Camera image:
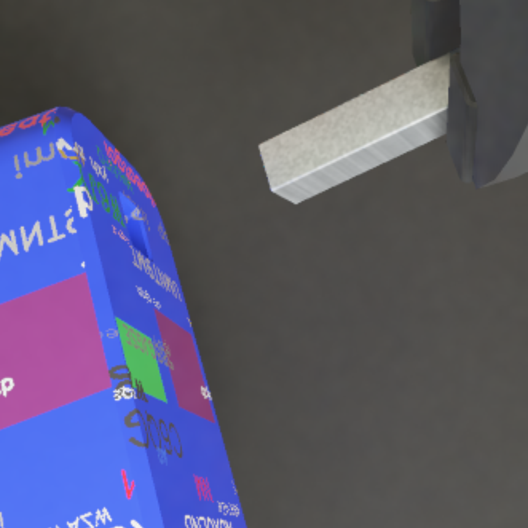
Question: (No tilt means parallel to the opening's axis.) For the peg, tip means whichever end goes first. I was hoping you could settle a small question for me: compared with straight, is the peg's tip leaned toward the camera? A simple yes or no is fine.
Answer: No
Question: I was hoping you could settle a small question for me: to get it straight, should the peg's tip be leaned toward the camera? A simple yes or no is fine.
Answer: Yes
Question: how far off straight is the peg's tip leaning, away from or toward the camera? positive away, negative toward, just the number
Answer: +15°
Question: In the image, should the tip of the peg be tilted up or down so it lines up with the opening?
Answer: up
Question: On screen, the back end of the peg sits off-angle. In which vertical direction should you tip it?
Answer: Down
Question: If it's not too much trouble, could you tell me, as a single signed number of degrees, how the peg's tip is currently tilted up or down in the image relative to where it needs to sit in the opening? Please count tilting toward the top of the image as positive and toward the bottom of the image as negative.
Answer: -5°
